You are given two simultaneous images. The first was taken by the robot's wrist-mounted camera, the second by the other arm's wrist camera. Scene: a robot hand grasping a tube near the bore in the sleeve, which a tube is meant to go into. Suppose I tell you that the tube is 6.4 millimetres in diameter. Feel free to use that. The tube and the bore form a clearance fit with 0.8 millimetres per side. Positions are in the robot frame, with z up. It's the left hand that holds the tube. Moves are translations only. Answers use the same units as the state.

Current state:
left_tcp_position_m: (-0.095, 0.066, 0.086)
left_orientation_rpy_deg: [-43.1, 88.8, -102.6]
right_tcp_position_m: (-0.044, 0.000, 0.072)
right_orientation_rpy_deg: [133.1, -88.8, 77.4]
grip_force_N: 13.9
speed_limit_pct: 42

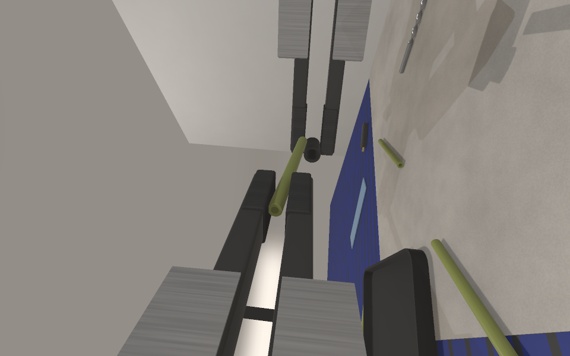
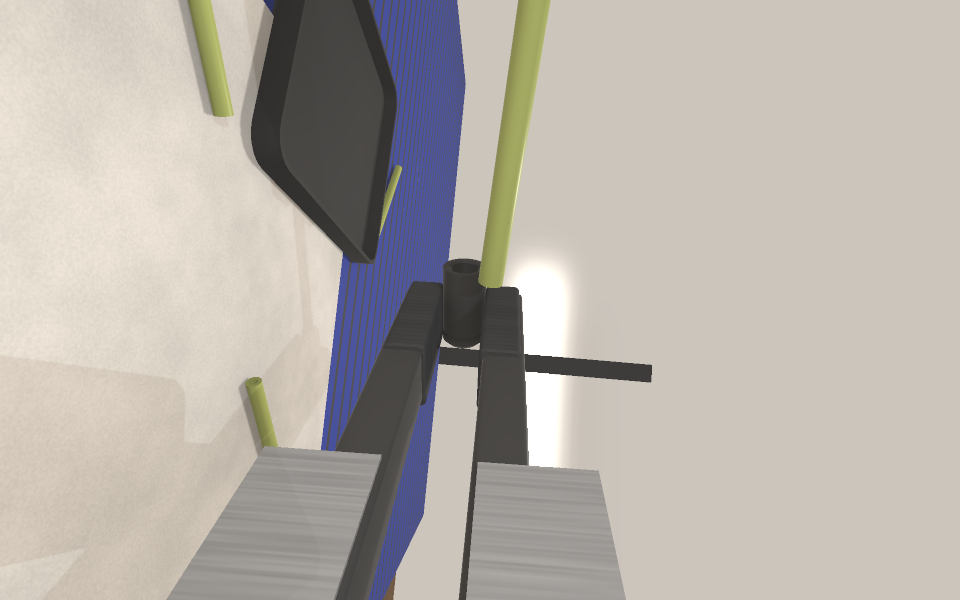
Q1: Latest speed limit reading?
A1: 42%
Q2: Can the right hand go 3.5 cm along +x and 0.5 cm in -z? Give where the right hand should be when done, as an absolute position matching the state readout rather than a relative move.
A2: (-0.009, 0.000, 0.067)
